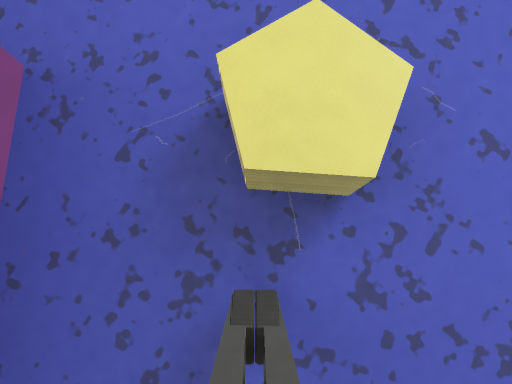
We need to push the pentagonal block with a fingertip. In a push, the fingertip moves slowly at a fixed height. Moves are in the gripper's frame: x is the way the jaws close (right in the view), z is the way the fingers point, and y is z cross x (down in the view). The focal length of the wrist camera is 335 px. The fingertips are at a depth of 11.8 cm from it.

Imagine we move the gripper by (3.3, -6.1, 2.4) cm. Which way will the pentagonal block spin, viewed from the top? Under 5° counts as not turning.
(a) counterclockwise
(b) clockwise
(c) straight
a
